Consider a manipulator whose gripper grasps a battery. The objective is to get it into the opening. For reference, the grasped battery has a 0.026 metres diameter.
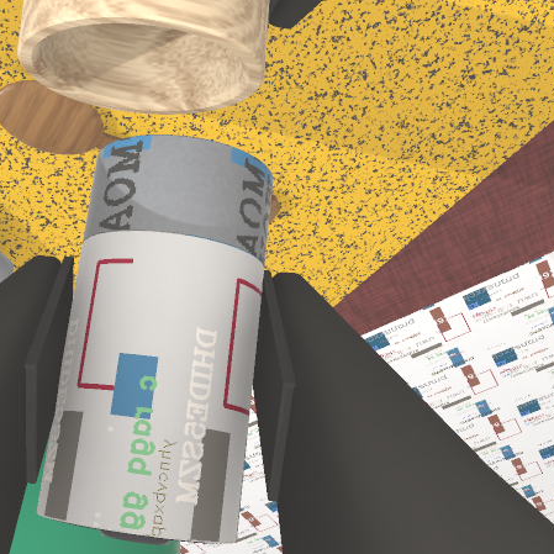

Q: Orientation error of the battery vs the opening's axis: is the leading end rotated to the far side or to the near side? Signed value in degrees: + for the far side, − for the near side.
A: 6
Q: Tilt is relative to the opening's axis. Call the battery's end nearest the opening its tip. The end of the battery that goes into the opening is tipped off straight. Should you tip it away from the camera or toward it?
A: toward
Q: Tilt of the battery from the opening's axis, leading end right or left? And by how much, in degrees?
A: Right, 3 degrees
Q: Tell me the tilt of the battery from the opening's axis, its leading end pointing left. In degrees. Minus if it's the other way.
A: -3
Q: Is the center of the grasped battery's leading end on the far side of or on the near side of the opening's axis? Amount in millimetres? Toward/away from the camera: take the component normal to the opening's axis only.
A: Far side, 8.3 mm
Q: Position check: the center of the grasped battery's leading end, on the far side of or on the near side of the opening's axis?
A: Far side
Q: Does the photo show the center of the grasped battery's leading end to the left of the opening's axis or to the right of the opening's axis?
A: Right
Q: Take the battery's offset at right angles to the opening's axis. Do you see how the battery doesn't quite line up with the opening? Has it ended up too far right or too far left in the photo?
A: It's ended up too far right.
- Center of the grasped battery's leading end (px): (184, 170)
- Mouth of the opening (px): (140, 72)
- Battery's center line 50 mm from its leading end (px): (136, 528)
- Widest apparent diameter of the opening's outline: 205 px
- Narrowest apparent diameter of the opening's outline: 79 px
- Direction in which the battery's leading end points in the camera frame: [0.14, -0.95, 0.29]
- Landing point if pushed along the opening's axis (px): (190, 98)
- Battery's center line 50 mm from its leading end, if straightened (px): (155, 526)
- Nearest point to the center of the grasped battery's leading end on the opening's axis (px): (133, 148)
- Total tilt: 6 degrees
